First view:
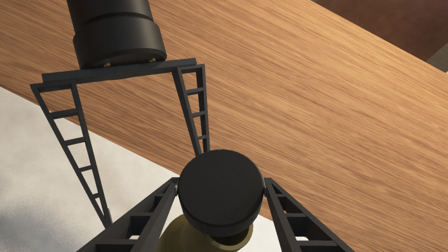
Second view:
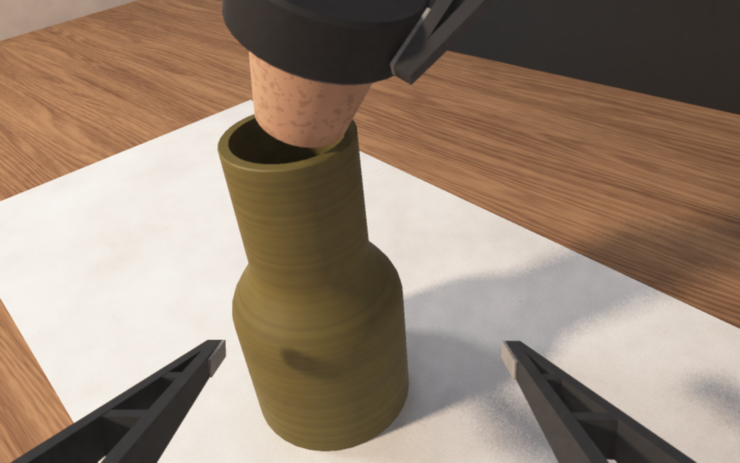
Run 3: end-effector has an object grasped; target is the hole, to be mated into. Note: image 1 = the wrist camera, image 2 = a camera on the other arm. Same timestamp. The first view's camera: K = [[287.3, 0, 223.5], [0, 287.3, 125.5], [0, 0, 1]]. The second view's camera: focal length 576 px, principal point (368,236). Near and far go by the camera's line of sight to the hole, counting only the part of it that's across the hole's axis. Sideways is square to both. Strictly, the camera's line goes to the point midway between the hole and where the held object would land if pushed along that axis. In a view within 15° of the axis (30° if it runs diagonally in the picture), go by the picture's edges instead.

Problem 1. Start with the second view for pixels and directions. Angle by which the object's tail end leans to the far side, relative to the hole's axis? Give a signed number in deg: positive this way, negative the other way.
-15

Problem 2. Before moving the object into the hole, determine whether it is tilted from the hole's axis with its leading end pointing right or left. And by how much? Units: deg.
17° left

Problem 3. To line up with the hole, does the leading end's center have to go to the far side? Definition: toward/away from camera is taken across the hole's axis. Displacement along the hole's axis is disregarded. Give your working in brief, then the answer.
The second view: leading end at (301,116), hole at (287,134)
The first view: leading end at (221,215), hole at (226,219)
Let g be the gap along the axis, d the offset away from the second view's camera, and s the offset to the right in the second view
s ≈ 4.6 mm
In the second view it looks 4.1 mm out along the axis: 0.9 g + 0.44 d - 0.01 s = 4.1
In the first view it looks -3.8 mm across the axis (down is positive): 0.99 d - 0.11 s = -3.8
Solving: g = 6.2 mm, d = -3.3 mm
=> Yes

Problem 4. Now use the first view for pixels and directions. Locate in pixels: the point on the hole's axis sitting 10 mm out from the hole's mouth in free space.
(232,213)

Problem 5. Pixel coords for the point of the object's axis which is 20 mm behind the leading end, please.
(221,201)

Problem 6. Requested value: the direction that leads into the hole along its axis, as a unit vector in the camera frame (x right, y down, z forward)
[-0.37, 0.60, 0.71]

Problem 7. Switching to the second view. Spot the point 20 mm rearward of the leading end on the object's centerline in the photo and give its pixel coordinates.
(315,49)

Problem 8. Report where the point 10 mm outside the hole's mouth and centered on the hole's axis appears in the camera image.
(280,100)

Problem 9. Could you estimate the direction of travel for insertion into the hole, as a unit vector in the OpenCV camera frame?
[0.08, 0.79, 0.60]

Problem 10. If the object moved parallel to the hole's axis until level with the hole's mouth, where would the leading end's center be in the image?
(304,137)

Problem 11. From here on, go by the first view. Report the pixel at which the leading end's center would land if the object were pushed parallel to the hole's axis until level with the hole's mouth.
(218,218)

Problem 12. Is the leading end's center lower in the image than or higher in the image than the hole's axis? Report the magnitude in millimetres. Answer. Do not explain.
3.9 mm higher
